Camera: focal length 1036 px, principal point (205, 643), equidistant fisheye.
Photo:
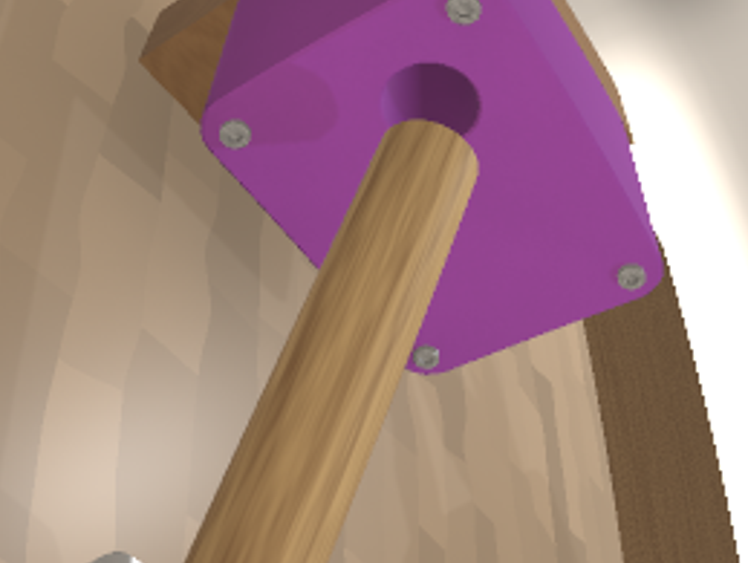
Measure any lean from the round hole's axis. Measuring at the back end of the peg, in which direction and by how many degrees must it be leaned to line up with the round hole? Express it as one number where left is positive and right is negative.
-16°
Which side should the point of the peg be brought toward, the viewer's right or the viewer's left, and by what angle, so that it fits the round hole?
The viewer's left, 16°
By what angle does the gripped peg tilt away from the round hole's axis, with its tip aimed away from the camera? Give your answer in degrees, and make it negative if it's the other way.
-9
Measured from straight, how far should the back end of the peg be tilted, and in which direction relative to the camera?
9°, toward the camera
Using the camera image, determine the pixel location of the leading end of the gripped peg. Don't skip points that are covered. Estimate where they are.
(431, 152)
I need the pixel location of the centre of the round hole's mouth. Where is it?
(430, 106)
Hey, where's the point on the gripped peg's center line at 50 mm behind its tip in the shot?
(300, 461)
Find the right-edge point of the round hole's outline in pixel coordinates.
(479, 107)
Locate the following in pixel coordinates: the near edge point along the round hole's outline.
(428, 64)
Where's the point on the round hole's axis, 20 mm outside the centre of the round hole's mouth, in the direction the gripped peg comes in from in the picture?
(432, 184)
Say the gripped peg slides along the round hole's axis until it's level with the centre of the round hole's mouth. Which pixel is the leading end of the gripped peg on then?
(430, 106)
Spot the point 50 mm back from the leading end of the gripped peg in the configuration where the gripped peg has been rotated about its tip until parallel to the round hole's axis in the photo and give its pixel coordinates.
(433, 434)
